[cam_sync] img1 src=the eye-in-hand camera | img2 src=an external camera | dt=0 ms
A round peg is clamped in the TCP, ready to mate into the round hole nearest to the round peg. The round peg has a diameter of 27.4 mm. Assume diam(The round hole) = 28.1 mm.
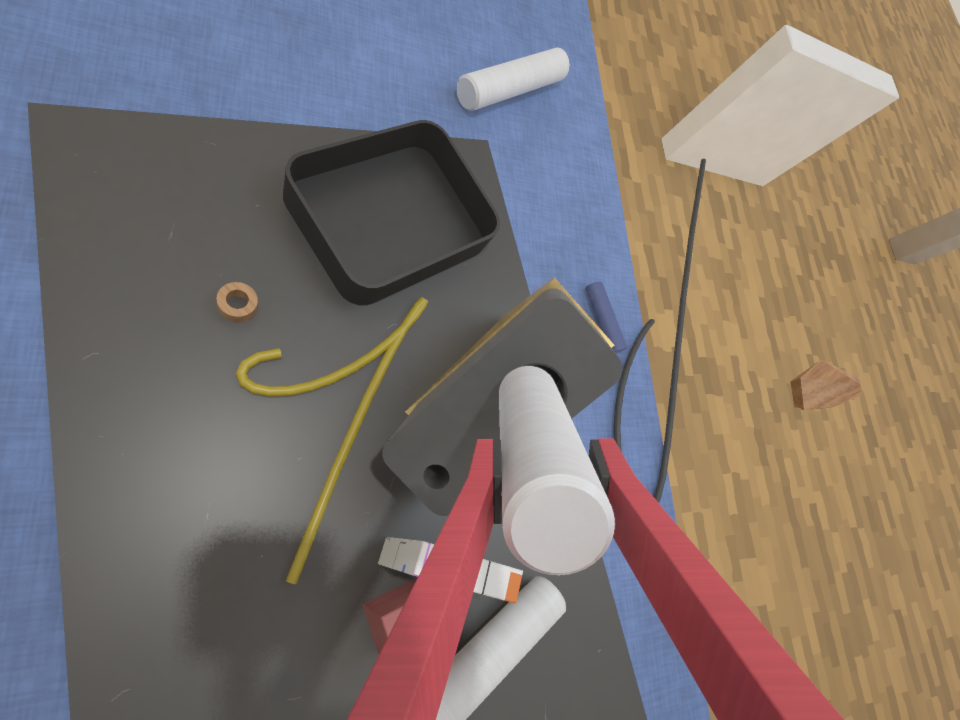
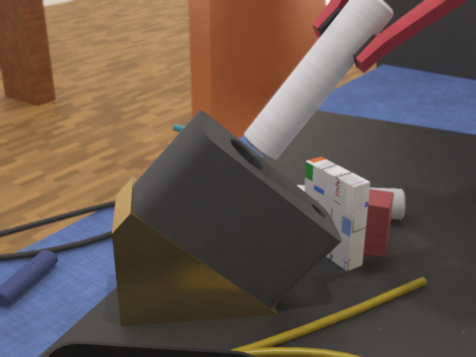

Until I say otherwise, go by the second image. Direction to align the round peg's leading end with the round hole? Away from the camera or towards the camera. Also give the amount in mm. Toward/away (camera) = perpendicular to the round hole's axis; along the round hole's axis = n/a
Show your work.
The second image: tip at (258,148), round hole at (247,154)
The first image: tip at (527,393), round hole at (536,393)
Let g be the gap along the axis, d the offset away from the second image's camera, and s the offset to the right in the second image
s ≈ 3.0 mm
In the second image it looks 8.0 mm out along the axis: 0.98 g + 0.21 d = 8.0
In the first image it looks 0.1 mm out along the axis: 0.27 g + 0.9 d + 0.34 s = 0.1
Solving: g = 9.0 mm, d = -3.7 mm
Final answer: away, 3.7 mm
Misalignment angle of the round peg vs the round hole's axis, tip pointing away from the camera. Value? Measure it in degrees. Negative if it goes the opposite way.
-2
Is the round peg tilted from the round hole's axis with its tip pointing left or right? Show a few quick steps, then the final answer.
Tip at (258,148)
50 mm back along its center line: (306,88)
If it were straight, that would be at (311,93)
The difference has a component of 6.1 px left
At about 1.55 px/mm, that's 6.1 / 1.55 = 3.9 mm
Its back end leans asin(3.9 / 50) = 4° that way, so its tip points right
Final answer: right
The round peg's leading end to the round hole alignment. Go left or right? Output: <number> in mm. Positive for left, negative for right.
3.0
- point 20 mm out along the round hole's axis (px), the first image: (536,405)
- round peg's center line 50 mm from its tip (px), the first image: (536,429)
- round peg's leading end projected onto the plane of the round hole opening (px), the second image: (249,158)
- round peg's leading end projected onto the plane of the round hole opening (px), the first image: (528,388)
